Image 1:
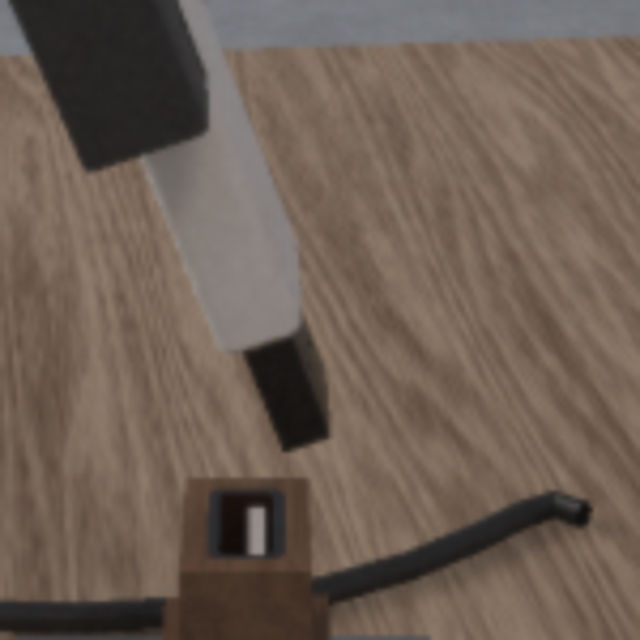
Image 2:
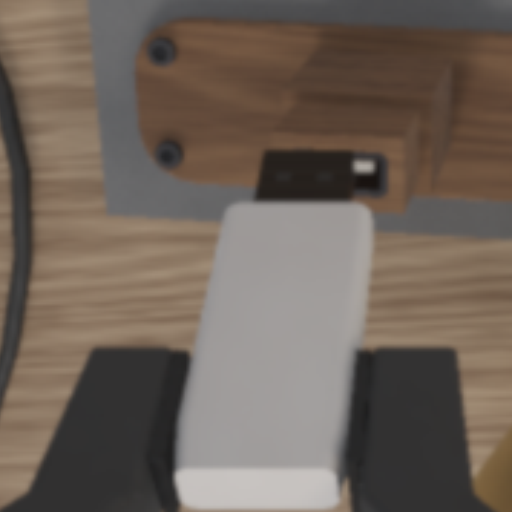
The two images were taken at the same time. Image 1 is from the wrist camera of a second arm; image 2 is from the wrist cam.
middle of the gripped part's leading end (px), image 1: [305, 412]
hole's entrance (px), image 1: [246, 523]
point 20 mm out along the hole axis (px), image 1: [246, 312]
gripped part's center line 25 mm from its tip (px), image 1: [209, 170]
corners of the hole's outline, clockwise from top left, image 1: [220, 493], [273, 493], [273, 554], [218, 554]
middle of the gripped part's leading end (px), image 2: [310, 162]
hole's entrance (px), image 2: [338, 173]
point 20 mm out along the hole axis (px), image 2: [304, 228]
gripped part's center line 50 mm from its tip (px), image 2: [260, 472]
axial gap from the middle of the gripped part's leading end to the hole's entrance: 9.9 mm
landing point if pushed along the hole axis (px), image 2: [326, 137]
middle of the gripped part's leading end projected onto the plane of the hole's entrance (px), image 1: [305, 515]

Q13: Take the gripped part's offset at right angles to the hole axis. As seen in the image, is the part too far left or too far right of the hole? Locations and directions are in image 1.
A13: Too far right

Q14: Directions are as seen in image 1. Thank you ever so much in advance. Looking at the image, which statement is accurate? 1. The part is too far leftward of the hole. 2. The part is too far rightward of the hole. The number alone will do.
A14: 2

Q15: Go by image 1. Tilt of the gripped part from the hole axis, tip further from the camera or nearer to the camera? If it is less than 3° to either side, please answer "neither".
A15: further

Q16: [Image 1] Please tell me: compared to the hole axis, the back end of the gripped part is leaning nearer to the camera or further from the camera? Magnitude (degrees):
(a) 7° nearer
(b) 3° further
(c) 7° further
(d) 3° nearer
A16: a

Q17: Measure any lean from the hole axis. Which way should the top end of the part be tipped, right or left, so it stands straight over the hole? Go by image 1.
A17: It should be tipped right.

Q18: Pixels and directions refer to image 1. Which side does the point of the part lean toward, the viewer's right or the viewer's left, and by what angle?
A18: The viewer's right, 19°

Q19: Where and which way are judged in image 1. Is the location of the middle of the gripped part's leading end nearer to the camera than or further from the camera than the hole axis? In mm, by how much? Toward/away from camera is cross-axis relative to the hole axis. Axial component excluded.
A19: further, 1.6 mm

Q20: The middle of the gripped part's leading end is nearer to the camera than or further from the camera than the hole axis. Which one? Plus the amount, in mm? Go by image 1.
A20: further, 1.6 mm

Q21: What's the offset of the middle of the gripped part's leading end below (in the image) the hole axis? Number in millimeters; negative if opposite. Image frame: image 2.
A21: -5.3

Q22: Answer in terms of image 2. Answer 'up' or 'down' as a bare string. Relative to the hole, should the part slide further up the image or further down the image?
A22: down
